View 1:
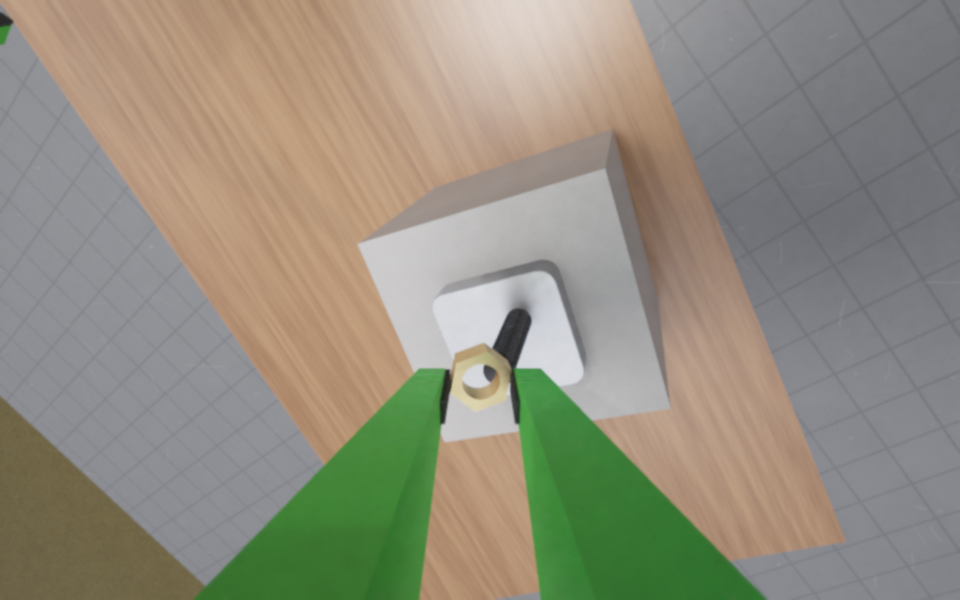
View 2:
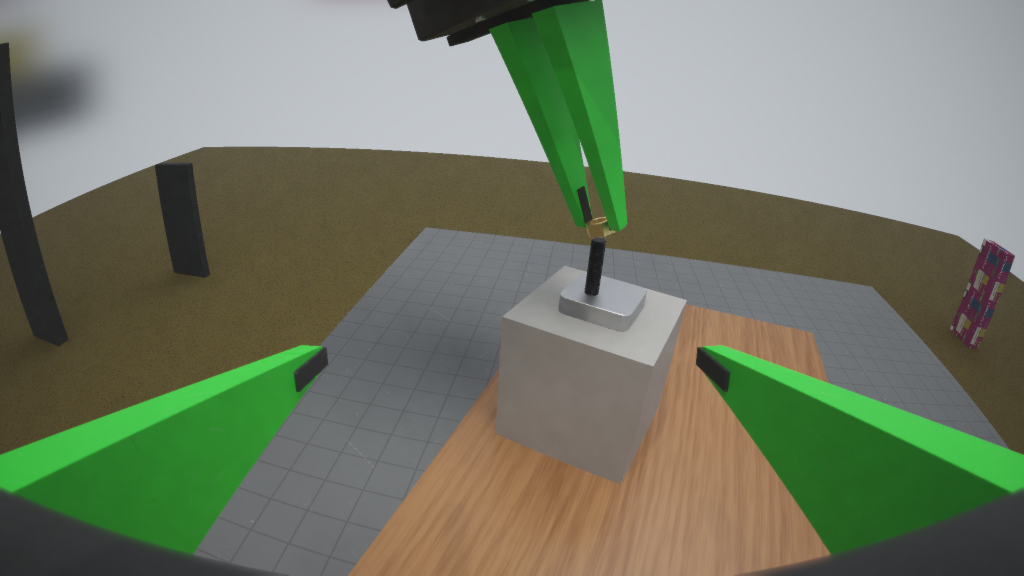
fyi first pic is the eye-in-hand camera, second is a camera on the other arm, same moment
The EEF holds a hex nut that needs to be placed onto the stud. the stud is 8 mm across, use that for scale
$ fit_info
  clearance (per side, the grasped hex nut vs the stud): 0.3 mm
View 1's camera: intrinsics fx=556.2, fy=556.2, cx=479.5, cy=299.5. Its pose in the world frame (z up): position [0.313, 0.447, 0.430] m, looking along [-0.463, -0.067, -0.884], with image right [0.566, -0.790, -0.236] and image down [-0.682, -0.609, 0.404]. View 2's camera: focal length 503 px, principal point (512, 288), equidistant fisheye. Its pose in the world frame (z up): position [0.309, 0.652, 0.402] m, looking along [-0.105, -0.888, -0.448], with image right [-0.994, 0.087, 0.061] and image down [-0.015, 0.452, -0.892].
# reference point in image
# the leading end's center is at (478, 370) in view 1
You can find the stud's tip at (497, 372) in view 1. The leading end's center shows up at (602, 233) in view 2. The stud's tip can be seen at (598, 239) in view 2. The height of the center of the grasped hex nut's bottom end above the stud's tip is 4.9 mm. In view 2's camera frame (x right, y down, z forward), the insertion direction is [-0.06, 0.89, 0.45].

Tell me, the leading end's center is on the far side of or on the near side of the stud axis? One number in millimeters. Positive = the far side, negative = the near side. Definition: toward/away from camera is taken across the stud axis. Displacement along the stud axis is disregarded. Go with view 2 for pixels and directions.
-5
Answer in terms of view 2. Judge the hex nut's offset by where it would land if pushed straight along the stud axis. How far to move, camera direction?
5 mm away from the camera.
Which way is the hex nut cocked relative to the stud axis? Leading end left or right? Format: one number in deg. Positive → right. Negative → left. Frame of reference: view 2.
21
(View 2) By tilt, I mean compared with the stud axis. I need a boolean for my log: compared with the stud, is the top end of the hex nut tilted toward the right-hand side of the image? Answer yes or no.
no
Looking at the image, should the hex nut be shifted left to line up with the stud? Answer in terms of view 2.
Yes
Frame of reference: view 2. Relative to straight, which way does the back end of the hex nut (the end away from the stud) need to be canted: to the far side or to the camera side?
Camera side
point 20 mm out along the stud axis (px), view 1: (478, 421)
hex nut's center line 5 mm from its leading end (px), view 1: (480, 379)
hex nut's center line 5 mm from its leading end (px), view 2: (599, 224)
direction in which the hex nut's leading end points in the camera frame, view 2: [0.28, 0.91, 0.30]
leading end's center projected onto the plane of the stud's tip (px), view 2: (600, 243)
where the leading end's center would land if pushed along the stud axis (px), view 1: (483, 360)
